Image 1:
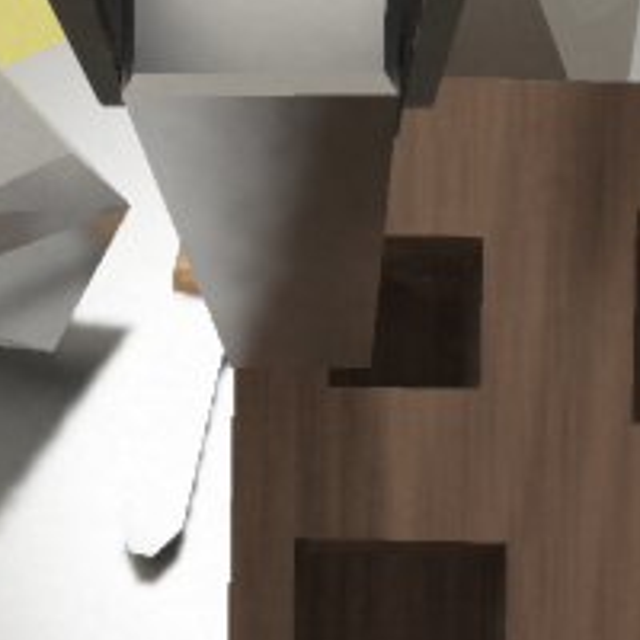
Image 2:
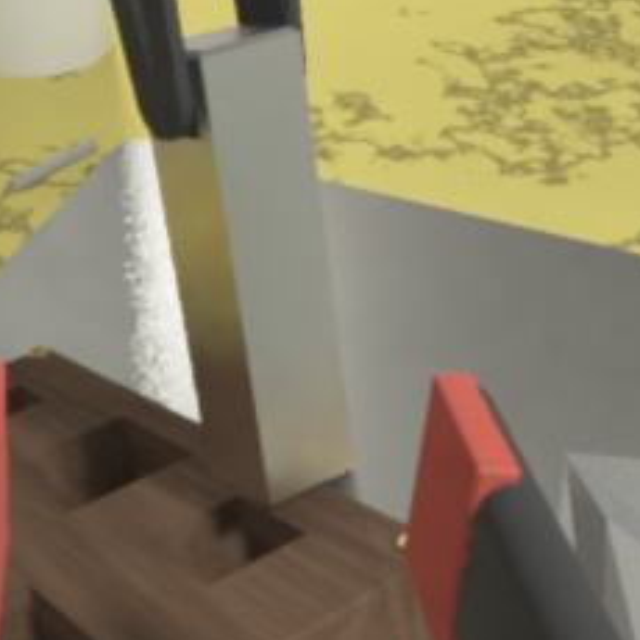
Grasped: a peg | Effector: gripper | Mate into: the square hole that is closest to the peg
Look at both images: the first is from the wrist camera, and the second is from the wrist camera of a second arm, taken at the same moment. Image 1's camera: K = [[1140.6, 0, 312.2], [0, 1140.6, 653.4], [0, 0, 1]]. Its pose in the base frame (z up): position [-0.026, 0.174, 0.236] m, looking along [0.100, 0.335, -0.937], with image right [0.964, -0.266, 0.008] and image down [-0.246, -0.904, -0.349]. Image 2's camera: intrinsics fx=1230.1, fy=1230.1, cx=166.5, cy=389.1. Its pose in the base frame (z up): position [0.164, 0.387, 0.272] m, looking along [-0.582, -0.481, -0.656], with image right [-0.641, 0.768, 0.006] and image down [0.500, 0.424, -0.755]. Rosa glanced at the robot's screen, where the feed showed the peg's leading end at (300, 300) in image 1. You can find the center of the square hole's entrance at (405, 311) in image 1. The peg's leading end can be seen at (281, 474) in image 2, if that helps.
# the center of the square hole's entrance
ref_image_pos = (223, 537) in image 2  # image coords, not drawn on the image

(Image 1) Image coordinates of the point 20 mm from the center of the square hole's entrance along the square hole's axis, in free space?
(417, 271)
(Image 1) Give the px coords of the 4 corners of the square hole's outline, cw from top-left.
(330, 233), (483, 236), (480, 389), (327, 386)
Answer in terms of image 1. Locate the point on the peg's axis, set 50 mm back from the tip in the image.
(285, 169)
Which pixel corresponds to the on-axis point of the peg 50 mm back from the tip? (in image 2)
(247, 252)
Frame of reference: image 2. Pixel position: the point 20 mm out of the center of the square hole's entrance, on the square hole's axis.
(206, 454)
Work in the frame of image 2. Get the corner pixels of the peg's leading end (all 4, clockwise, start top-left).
(218, 478), (289, 445), (347, 471), (273, 507)
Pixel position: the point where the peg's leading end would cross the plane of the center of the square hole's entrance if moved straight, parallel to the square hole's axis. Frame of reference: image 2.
(287, 503)
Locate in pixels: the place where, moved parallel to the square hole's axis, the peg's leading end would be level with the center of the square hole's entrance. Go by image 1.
(300, 313)
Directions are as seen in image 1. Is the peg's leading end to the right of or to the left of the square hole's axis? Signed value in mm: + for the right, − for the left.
-17.2
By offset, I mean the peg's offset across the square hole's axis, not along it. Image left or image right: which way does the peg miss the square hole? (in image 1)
Image left
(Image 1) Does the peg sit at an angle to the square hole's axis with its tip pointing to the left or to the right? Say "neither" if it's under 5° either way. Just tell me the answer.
neither
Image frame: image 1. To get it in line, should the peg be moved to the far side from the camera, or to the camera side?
To the far side from the camera, 2.5 mm.
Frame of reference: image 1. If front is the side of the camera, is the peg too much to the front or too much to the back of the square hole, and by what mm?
Too much to the front, 2.5 mm.
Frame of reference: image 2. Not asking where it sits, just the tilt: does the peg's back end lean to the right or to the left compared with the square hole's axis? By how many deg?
Right, 1°
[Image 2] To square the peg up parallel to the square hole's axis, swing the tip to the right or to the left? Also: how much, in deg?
Right, 1°
